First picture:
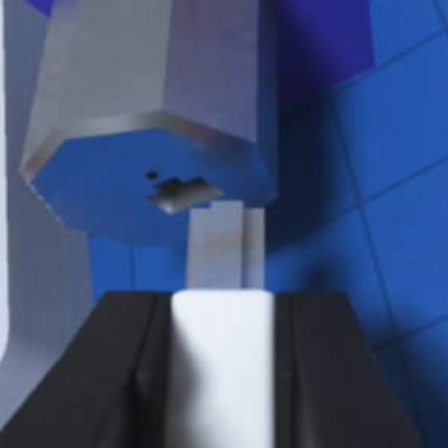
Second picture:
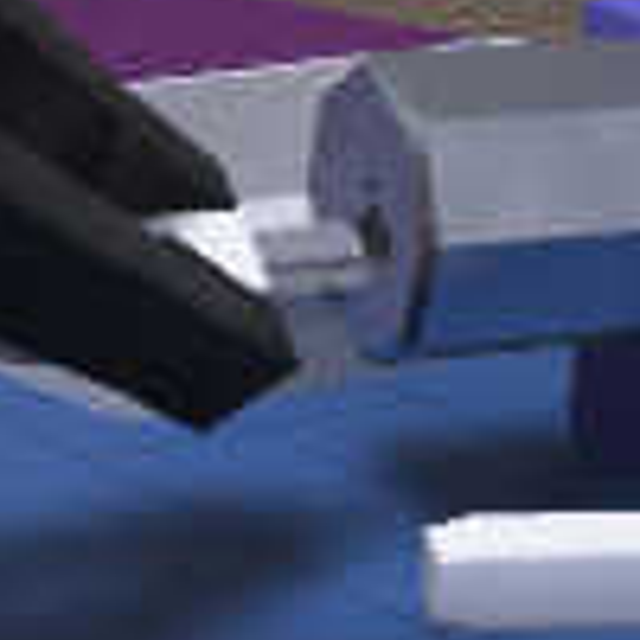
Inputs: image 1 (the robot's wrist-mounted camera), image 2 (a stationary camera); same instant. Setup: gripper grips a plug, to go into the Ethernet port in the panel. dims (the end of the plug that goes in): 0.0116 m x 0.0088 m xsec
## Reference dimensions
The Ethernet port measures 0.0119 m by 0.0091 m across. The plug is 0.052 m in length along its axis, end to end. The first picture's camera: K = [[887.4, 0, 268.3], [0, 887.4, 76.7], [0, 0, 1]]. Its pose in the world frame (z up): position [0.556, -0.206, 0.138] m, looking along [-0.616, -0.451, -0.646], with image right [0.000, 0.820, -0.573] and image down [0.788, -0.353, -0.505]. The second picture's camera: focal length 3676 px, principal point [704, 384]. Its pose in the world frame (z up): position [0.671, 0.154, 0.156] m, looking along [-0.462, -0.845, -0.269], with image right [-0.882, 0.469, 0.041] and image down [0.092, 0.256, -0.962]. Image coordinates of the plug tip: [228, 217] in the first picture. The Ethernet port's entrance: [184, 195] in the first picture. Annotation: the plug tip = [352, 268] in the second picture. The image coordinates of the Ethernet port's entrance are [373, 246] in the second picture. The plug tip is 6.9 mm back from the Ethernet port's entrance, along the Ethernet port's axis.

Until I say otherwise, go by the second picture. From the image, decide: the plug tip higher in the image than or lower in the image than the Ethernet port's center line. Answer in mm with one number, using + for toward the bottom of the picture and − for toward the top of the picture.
3

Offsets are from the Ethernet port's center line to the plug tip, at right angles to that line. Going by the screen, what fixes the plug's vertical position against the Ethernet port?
Bring it higher
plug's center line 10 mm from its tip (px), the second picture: [282, 274]

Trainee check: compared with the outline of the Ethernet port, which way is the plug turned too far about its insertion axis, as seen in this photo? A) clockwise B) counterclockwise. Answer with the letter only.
A

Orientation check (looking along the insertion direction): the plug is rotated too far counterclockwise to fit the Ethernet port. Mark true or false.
False
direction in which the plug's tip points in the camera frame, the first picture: [0.00, -0.79, 0.62]
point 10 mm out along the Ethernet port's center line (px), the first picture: [181, 249]

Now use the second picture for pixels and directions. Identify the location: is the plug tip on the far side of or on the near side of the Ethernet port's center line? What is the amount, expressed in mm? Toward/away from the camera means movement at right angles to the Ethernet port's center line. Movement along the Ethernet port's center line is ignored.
9 mm to the near side

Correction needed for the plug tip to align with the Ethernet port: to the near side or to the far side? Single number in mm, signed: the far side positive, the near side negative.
9
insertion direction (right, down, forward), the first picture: [0.00, -0.79, 0.62]
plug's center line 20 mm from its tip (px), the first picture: [224, 338]
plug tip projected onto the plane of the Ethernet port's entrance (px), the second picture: [400, 264]
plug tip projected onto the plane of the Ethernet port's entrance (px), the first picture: [229, 180]

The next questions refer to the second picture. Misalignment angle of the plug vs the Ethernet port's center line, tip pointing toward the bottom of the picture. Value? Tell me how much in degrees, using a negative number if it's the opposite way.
0
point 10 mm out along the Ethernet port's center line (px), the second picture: [305, 251]

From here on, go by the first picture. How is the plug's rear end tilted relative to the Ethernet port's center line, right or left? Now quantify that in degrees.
0°
